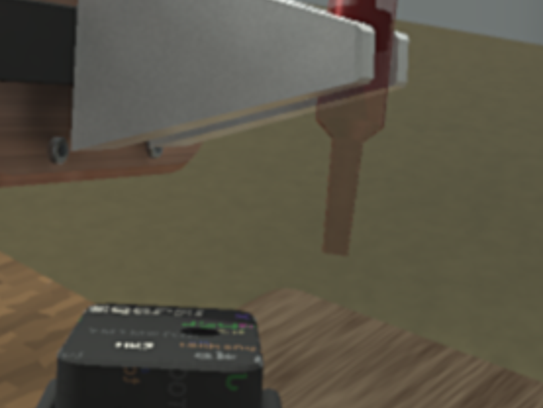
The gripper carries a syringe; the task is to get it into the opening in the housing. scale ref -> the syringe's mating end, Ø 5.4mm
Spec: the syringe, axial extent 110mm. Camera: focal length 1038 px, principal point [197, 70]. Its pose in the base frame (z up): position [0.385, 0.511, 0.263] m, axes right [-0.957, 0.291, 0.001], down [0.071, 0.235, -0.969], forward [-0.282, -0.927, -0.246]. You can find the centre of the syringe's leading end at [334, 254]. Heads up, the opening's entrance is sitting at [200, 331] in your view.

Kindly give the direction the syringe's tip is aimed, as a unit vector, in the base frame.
[0.24, 0.34, -0.91]

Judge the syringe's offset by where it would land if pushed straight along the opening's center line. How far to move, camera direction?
9.8 mm toward the camera.

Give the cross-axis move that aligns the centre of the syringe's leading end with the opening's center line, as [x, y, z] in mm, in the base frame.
[23.6, 0.7, 3.1]

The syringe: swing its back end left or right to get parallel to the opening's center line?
left

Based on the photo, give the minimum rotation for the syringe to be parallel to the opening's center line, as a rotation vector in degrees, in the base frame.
[-6, 7, 1]

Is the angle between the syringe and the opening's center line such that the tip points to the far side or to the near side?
near side

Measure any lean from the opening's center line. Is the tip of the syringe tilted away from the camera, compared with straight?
No

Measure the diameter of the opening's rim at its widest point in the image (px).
40 px

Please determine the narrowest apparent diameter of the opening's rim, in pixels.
9 px

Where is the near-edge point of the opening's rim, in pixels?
[198, 336]

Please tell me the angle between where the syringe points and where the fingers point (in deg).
91 degrees

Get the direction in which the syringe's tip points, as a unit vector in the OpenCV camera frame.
[-0.13, 0.98, -0.16]

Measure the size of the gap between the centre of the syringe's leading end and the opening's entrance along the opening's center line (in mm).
12.2 mm

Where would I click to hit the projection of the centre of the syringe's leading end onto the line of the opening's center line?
[203, 256]

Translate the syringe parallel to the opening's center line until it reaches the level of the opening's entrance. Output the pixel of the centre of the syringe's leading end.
[332, 326]
